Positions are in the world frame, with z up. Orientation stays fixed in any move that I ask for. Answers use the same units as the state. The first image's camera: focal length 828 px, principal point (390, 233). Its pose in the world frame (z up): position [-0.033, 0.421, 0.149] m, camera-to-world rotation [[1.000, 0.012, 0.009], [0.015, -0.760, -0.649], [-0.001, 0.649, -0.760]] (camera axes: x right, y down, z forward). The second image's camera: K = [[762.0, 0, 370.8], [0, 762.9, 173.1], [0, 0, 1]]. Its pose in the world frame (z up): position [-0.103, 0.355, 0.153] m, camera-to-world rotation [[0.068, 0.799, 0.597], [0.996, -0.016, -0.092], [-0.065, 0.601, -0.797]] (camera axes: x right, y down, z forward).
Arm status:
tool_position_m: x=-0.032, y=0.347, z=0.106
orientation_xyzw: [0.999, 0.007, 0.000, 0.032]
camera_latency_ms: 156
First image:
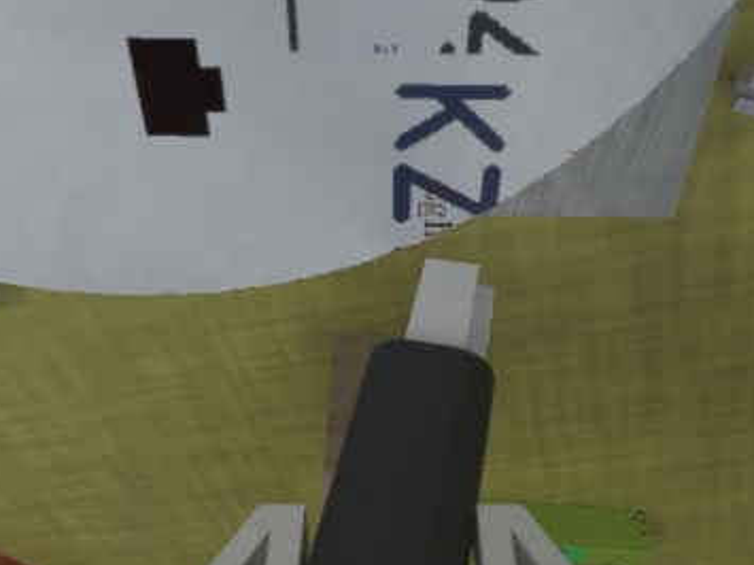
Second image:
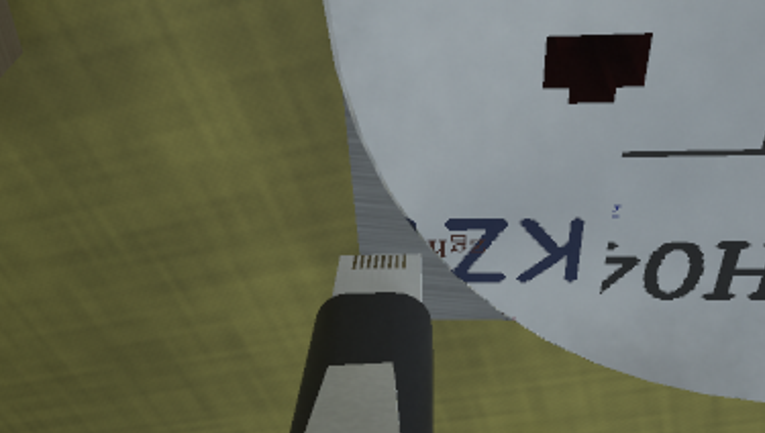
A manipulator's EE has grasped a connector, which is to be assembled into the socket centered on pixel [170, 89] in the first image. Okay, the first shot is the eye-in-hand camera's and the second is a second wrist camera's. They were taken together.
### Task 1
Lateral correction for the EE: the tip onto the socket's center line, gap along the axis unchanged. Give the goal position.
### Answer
x=-0.064, y=0.375, z=0.106
